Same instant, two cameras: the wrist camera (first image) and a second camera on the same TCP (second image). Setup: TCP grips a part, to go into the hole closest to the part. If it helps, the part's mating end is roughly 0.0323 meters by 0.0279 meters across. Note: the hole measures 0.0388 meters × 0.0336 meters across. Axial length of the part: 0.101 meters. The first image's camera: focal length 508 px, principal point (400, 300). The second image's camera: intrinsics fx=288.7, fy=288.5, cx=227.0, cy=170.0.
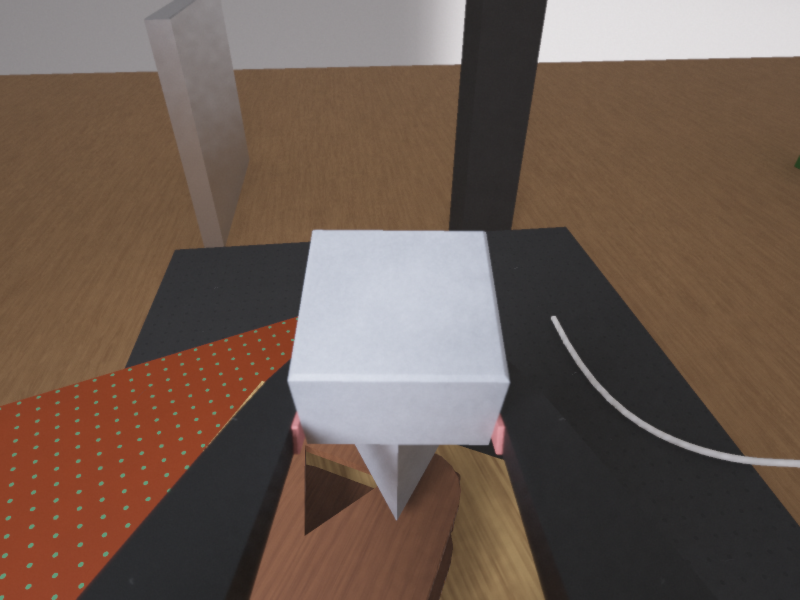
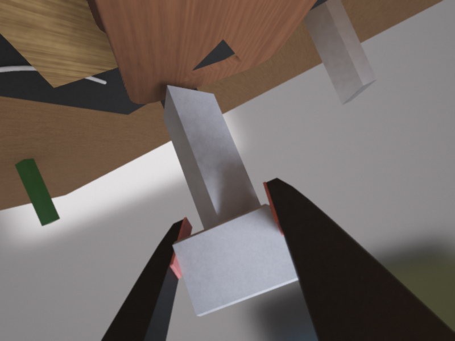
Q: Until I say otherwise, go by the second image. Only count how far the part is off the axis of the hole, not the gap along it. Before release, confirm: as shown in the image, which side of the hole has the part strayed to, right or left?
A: Left
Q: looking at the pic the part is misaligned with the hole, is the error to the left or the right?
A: to the left
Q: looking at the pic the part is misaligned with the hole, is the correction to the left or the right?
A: to the right
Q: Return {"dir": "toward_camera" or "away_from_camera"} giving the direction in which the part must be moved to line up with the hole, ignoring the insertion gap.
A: {"dir": "toward_camera"}
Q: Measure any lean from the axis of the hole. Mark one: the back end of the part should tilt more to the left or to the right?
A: right
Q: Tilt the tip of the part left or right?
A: Left
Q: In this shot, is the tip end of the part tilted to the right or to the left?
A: It's tilted to the right.
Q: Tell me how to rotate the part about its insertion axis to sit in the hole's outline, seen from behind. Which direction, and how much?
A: Clockwise, 22 degrees
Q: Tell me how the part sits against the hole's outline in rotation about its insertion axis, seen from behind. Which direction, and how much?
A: Counterclockwise, 22 degrees
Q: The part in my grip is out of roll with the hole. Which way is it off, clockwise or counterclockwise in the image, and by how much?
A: Counterclockwise, by 22°.
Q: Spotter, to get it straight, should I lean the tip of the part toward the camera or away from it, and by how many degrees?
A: Toward the camera, 12°
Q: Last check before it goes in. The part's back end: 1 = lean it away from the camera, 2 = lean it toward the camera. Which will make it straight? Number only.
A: 1
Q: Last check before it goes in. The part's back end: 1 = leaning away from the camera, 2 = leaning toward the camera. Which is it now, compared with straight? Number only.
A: 2
